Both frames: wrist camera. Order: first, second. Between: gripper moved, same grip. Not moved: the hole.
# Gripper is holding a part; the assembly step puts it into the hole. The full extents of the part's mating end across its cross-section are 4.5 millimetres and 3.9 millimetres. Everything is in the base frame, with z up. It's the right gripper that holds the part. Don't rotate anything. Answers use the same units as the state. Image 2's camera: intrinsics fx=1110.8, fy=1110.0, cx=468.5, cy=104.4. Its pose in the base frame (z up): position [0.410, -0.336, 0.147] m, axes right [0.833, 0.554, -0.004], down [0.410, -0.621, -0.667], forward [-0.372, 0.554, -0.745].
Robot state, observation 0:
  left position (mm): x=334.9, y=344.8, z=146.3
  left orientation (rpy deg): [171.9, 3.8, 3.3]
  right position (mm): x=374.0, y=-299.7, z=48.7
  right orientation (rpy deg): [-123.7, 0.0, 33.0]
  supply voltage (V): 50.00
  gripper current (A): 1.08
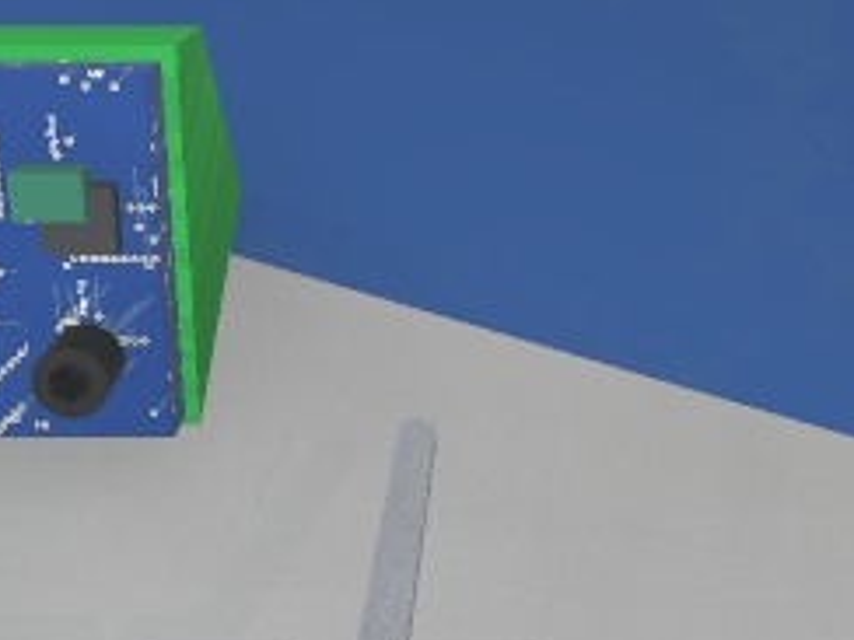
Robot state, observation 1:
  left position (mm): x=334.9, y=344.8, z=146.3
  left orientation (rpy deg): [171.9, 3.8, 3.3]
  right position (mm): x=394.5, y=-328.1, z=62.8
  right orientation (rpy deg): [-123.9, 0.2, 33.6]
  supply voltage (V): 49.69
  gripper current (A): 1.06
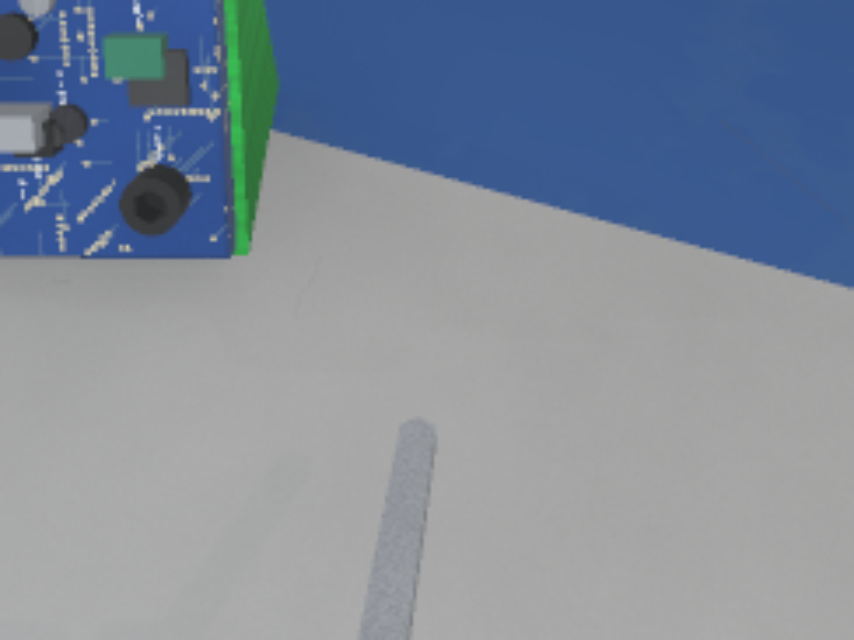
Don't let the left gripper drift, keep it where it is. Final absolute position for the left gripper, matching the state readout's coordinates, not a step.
x=334.9, y=344.8, z=146.3
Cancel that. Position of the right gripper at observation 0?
x=374.0, y=-299.7, z=48.7
